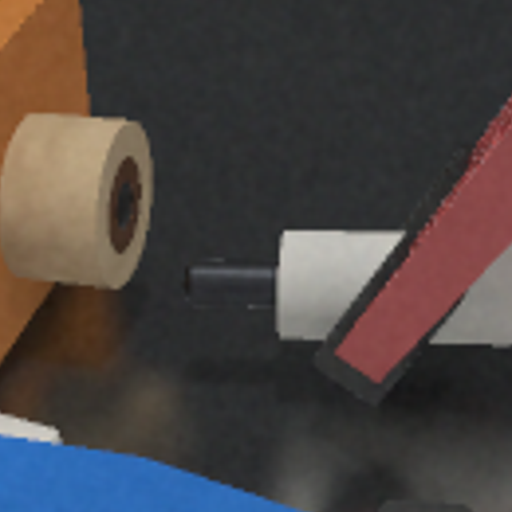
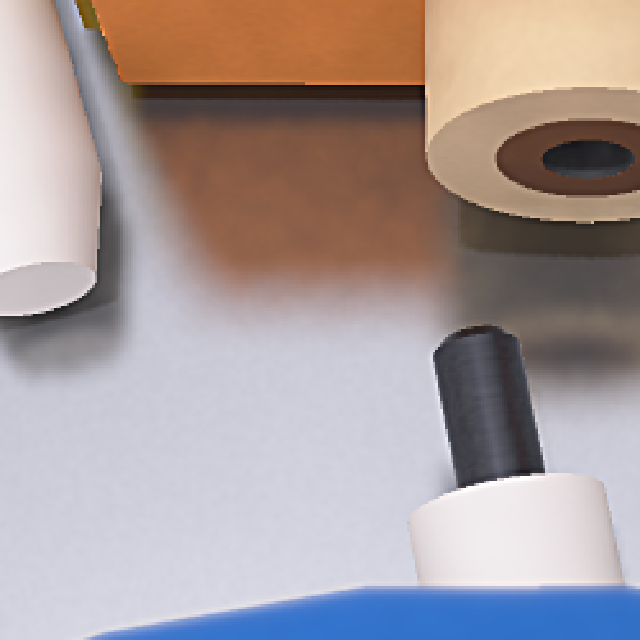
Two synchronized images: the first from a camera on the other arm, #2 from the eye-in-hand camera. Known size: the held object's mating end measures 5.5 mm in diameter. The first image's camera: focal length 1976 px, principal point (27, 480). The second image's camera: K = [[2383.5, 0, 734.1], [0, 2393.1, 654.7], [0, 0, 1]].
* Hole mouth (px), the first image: (124, 205)
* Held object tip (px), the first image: (186, 282)
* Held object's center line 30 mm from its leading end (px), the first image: (454, 288)
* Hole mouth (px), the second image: (588, 159)
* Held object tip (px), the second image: (473, 337)
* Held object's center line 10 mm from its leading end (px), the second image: (503, 490)
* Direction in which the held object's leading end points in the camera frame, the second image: [-0.20, -0.96, 0.19]
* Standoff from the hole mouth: 9.6 mm
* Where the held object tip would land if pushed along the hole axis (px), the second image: (472, 191)
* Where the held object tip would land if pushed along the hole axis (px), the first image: (107, 273)
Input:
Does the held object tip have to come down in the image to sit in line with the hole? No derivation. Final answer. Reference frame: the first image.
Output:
No
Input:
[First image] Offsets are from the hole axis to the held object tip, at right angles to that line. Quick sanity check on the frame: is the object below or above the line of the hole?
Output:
Below
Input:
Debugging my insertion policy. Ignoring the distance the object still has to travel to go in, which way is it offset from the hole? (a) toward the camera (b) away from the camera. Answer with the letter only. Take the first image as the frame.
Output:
a
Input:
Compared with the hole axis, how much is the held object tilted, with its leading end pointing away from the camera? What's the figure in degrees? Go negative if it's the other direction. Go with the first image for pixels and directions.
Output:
-9
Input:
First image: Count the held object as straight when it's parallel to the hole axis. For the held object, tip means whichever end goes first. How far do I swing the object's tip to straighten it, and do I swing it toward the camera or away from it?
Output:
9°, away from the camera
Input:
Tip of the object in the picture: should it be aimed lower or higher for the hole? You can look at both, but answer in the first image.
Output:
higher
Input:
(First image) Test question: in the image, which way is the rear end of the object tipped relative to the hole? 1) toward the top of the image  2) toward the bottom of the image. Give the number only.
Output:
1
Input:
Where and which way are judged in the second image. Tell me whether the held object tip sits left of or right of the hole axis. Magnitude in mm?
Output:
Left, 7.2 mm
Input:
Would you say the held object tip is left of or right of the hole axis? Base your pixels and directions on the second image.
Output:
Left
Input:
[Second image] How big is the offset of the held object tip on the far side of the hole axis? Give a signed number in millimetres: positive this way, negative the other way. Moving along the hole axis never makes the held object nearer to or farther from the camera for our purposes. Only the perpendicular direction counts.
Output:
4.9
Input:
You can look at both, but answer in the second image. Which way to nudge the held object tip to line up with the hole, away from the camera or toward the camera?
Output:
Toward
